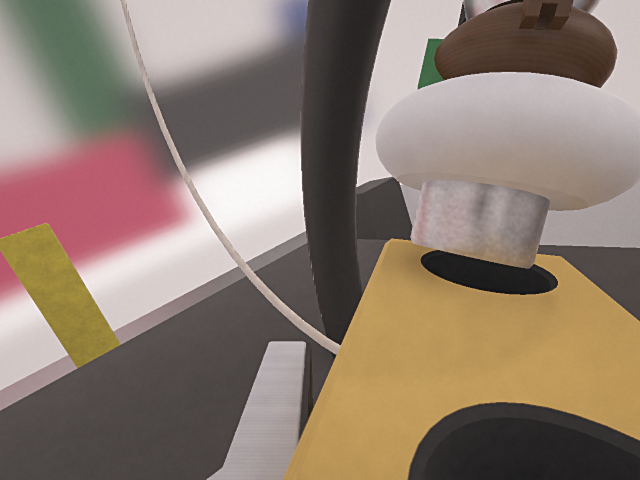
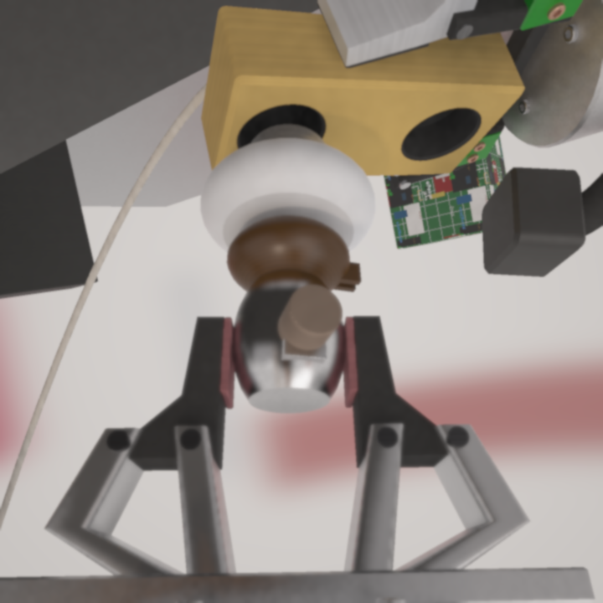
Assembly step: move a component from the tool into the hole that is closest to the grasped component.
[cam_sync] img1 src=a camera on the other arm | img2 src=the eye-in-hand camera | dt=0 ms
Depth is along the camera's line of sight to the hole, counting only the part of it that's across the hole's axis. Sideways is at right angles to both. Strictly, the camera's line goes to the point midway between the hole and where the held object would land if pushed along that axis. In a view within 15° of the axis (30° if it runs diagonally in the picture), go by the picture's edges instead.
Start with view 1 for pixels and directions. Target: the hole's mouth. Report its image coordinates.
(483, 267)
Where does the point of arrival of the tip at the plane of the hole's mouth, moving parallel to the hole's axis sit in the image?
(464, 268)
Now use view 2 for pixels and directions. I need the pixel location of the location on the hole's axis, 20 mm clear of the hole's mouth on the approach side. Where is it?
(296, 194)
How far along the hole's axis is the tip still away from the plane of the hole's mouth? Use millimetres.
3.3 mm
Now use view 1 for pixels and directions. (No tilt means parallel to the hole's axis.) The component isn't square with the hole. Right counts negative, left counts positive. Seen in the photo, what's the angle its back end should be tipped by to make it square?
3.8°
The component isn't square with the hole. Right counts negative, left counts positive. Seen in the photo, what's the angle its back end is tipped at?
-3.8°
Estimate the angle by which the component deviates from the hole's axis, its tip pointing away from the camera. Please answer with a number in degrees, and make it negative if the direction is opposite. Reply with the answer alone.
-15.3
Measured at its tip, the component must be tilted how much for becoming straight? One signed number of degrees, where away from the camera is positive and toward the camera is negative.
+15.3°
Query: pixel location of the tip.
(466, 254)
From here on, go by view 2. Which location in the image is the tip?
(288, 154)
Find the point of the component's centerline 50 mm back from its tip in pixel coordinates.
(288, 297)
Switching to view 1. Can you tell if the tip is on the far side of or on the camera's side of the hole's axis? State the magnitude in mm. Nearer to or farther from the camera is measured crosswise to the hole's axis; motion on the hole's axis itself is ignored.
camera's side, 3.1 mm
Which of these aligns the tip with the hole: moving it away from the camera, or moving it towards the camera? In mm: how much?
away, 3.1 mm
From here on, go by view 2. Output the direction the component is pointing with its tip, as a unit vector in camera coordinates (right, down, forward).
[-0.02, -0.88, 0.47]
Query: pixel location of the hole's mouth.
(281, 136)
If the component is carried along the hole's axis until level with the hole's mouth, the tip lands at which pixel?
(285, 145)
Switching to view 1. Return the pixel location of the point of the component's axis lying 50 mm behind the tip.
(524, 17)
